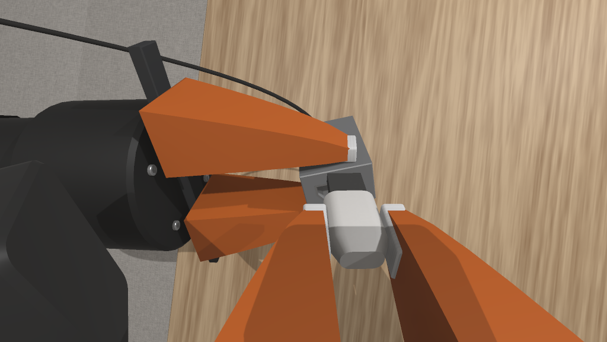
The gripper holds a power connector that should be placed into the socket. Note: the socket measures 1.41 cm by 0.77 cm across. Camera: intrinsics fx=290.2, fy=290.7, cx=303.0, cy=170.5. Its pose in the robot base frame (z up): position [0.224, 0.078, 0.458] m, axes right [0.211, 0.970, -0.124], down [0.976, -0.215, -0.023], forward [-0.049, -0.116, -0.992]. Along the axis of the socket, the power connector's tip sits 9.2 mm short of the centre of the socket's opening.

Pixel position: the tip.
(343, 179)
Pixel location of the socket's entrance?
(332, 190)
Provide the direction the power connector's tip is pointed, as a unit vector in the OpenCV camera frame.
[-0.02, -0.55, 0.83]
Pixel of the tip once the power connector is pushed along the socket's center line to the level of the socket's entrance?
(340, 167)
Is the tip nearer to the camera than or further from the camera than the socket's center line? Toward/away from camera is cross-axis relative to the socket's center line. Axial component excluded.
Nearer
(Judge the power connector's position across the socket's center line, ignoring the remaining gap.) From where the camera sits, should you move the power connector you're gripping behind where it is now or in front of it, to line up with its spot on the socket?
Behind
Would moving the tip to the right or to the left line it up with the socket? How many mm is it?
Left, 5 mm
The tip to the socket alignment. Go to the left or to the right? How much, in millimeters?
Left, 5 mm
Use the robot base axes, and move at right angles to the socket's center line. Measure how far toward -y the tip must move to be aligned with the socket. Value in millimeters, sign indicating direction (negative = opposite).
6
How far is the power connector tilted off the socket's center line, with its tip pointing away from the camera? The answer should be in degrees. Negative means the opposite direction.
0.0
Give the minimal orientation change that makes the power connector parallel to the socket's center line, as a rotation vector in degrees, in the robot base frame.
[0, 0, 0]
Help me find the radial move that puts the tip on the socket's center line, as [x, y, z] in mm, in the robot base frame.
[9.4, -5.6, -6.8]
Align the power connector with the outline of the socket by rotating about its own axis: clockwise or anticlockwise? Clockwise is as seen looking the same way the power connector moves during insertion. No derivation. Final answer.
Anticlockwise
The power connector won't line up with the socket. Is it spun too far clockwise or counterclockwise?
It's spun 12.6° too far clockwise.
